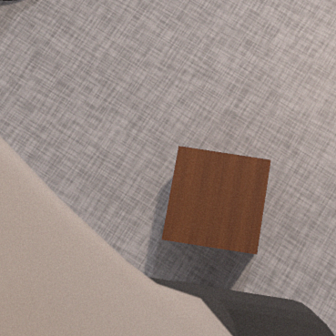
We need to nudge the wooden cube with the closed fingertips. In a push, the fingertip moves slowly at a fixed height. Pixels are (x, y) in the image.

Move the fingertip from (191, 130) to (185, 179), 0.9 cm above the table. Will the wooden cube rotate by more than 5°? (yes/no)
yes
